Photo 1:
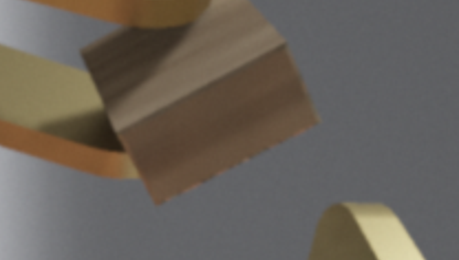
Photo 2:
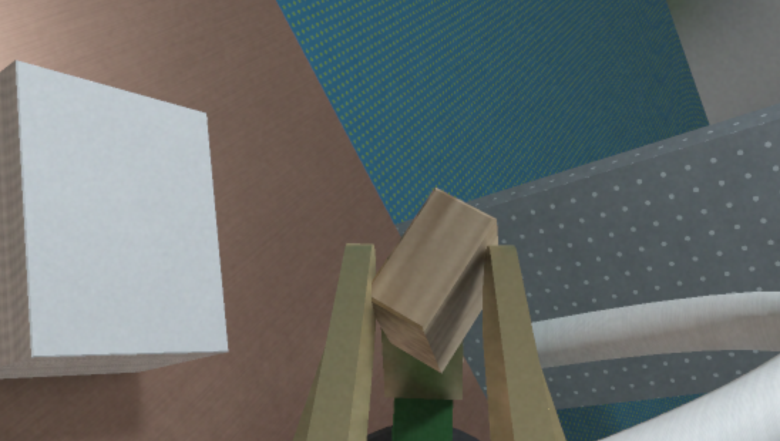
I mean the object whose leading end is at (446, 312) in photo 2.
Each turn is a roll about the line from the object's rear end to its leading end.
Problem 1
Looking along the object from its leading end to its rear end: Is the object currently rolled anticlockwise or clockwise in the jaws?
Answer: Anticlockwise
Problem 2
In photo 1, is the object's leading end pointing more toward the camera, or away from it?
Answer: Toward
